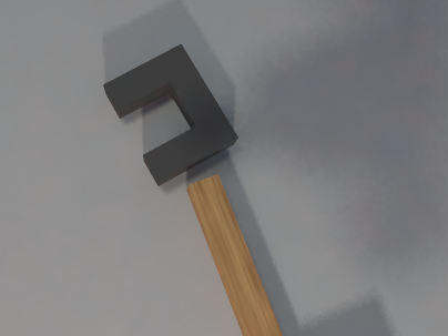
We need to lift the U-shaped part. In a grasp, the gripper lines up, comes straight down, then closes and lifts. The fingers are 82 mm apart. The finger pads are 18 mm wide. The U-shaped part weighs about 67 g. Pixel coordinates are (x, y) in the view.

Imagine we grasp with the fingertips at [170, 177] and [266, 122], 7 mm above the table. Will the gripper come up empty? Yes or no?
Yes
